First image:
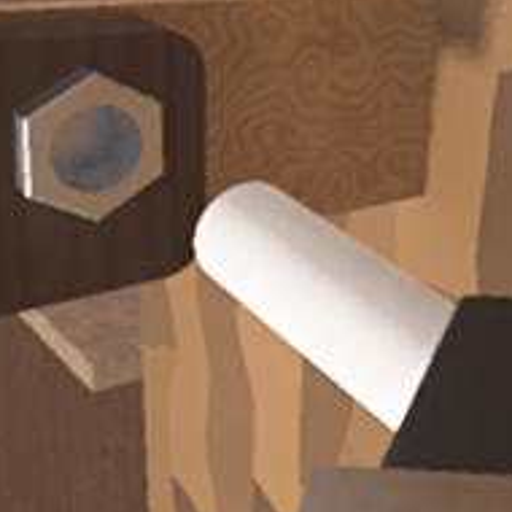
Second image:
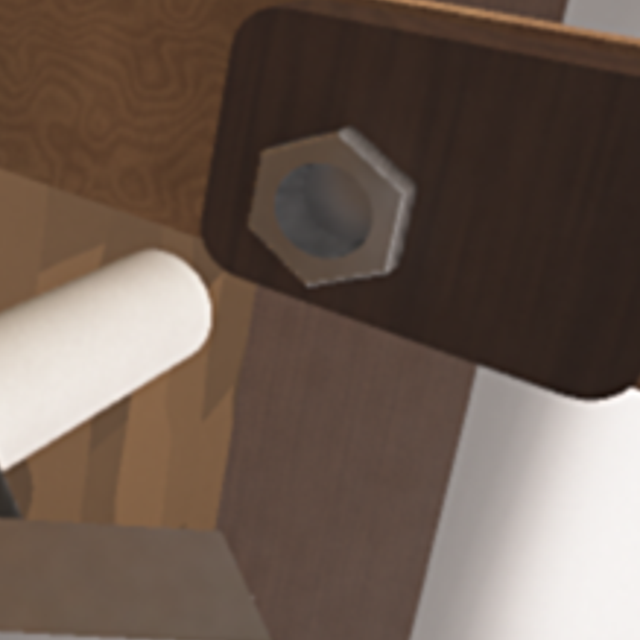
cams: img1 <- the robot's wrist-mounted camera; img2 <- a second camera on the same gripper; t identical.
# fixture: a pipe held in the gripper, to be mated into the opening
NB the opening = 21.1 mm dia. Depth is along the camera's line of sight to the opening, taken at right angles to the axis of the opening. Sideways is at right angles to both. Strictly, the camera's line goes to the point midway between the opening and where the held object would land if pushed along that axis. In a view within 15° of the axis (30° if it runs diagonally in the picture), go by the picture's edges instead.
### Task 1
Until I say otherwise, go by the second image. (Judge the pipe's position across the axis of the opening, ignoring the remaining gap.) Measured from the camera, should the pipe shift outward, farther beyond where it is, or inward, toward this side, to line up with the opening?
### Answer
Inward
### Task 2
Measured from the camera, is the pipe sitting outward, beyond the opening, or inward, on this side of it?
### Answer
Outward
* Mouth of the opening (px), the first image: [97, 148]
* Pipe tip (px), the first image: [245, 231]
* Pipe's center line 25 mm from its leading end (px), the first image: [316, 284]
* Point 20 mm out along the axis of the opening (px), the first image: [132, 174]
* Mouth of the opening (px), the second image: [322, 210]
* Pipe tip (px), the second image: [158, 305]
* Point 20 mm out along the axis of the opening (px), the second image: [284, 232]
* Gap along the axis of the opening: 66.3 mm
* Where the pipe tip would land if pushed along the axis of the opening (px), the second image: [308, 218]
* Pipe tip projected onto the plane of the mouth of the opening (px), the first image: [108, 136]
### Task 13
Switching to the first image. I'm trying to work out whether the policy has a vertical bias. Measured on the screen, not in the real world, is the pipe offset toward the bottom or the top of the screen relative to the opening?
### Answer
Top
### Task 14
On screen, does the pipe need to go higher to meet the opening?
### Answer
No
